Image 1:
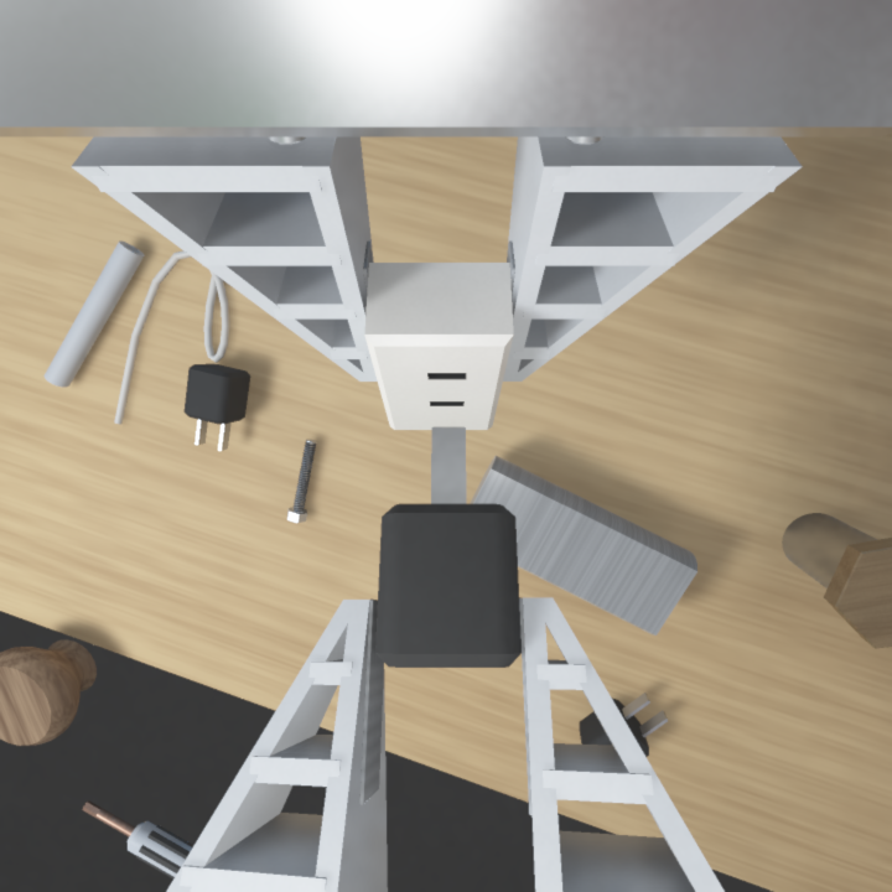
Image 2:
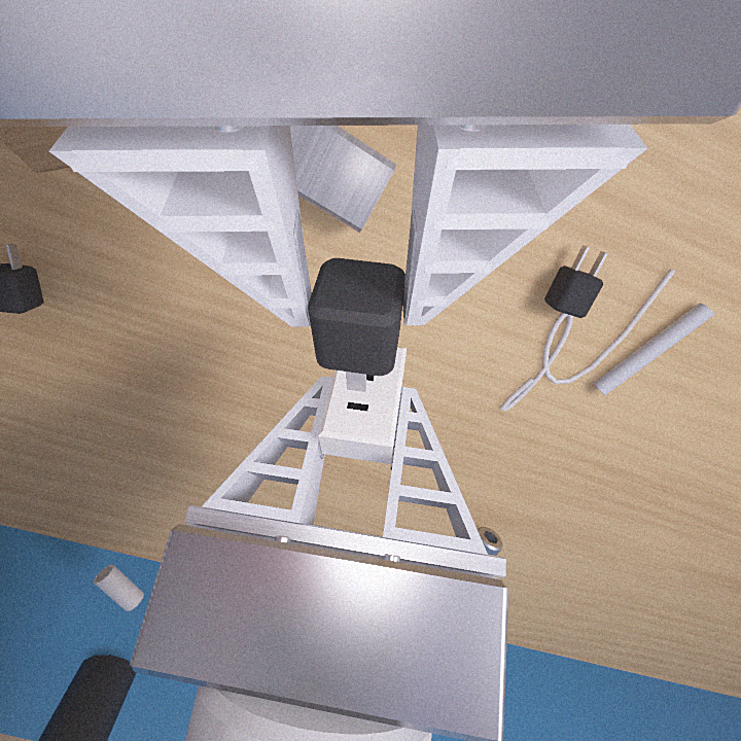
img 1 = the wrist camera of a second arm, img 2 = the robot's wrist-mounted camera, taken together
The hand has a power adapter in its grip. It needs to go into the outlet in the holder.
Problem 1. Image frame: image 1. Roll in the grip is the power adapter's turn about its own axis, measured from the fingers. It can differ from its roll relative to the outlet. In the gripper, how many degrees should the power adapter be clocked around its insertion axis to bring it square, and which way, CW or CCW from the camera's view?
10.3° CCW
